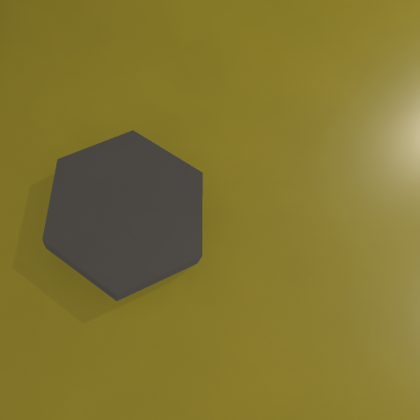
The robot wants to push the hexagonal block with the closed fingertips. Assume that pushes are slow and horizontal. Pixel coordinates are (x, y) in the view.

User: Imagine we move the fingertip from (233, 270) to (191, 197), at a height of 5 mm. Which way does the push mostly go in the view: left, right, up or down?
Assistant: up

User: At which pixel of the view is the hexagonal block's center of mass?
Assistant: (125, 210)

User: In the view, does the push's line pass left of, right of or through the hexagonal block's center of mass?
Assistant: Right of it

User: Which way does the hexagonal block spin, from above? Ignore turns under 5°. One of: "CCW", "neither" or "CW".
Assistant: CCW
